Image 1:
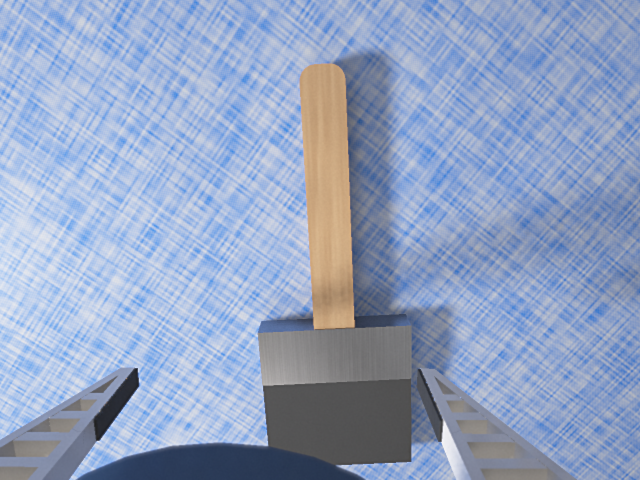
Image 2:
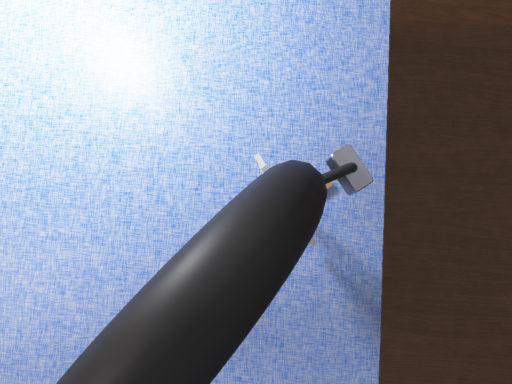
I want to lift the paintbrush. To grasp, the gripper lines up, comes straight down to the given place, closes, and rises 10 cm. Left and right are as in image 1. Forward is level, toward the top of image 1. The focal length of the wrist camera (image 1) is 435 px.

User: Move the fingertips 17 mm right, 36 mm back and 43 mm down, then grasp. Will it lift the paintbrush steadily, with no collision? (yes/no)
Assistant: yes

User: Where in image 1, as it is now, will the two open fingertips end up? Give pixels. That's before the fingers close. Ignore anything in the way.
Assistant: (217, 396) and (428, 397)

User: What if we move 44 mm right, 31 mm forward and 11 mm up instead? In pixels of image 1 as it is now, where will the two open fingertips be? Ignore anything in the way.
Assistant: (254, 307) and (566, 309)
